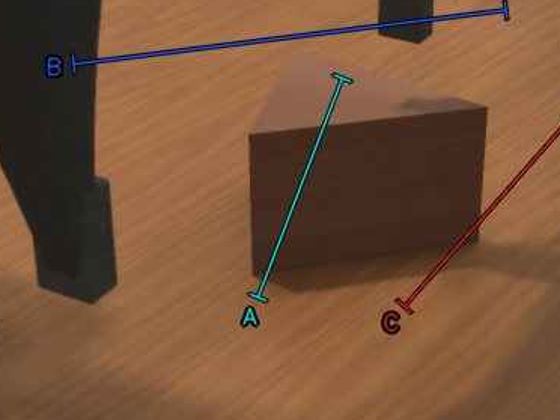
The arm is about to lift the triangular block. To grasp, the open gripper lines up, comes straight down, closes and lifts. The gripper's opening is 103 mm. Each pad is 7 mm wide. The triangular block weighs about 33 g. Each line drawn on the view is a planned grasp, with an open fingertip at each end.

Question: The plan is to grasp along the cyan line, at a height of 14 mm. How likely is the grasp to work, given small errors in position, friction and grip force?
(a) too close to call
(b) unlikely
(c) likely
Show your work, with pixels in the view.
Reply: Open fingertips: (258, 297) and (342, 78)
Way in: clear.
The fingers overlap it by 21 mm from their tips.
Width at the pads: 41 mm
Once gripped, the pads press on it about 25° from head-on.
Weight: about 33 g
Center of mass: (342, 164), 8 mm horizontally from the middle of where it's gripped
The pads can hold that.
Answer: c
